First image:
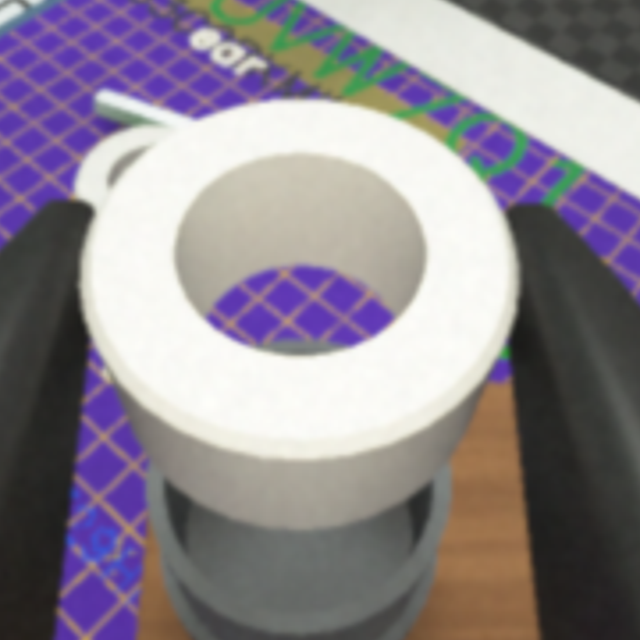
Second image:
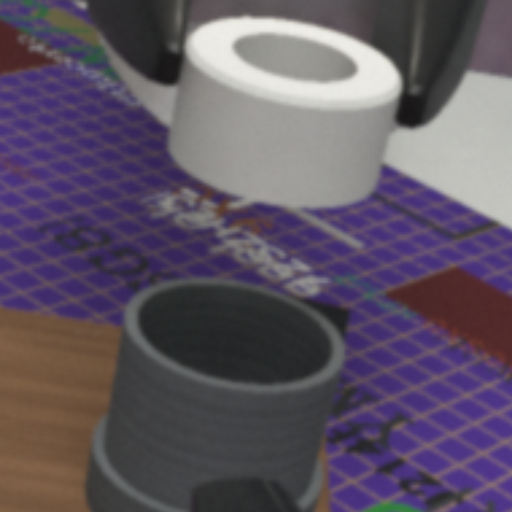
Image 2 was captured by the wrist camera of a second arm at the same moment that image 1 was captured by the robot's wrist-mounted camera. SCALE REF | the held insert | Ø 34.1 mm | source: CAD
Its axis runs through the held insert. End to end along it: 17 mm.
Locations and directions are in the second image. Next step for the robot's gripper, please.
It's lined up and straight, so guide it straight in.

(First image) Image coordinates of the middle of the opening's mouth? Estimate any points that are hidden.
(299, 471)

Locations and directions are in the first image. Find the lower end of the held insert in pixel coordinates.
(300, 350)

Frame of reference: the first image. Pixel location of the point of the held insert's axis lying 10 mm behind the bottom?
(300, 292)

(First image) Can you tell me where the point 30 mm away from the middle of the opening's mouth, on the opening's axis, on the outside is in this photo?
(300, 357)

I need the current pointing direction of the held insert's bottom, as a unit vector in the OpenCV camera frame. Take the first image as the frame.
[-0.02, 0.56, 0.83]

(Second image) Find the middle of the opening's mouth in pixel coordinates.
(235, 332)

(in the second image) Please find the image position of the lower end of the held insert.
(272, 159)

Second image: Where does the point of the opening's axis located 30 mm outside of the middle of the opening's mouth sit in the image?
(271, 167)

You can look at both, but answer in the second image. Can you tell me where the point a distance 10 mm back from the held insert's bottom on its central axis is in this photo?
(286, 99)

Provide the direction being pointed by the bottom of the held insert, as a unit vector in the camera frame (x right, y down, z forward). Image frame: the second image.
[-0.14, 0.76, 0.63]

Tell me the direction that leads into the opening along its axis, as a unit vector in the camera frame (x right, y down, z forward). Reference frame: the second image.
[-0.14, 0.76, 0.63]

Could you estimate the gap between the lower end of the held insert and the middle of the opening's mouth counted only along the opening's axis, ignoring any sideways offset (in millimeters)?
31.3

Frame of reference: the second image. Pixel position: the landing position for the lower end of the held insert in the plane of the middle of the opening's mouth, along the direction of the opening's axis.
(235, 332)

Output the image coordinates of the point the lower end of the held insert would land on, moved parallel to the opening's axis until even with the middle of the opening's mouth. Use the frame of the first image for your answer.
(299, 470)
